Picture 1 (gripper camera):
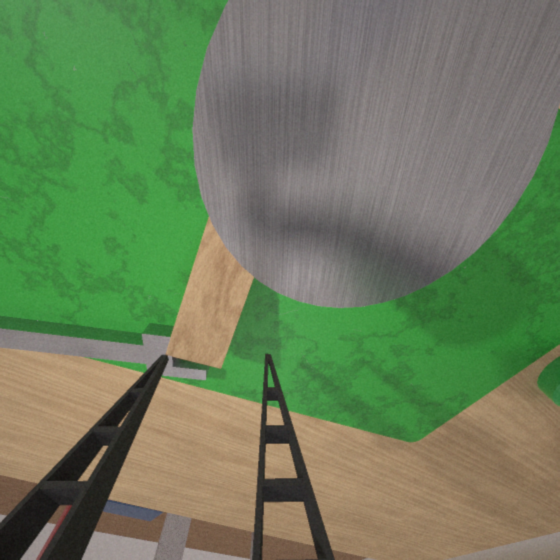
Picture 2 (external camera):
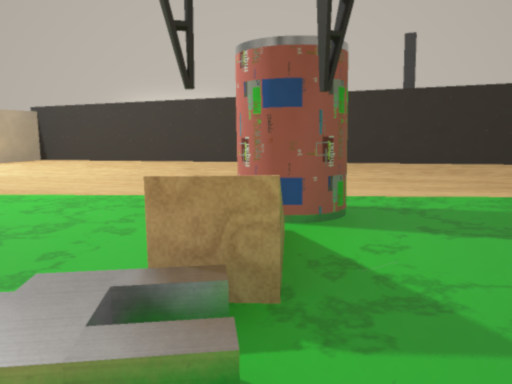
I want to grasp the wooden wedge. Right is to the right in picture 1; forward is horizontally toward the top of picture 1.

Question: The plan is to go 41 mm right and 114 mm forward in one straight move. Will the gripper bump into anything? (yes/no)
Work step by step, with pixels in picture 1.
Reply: Path of the gripper's tip: [216, 356] to [293, 111]
Height above the table: 72 mm to 72 mm
After 63 mm, a finger hits the can at [340, 306].
Answer: yes
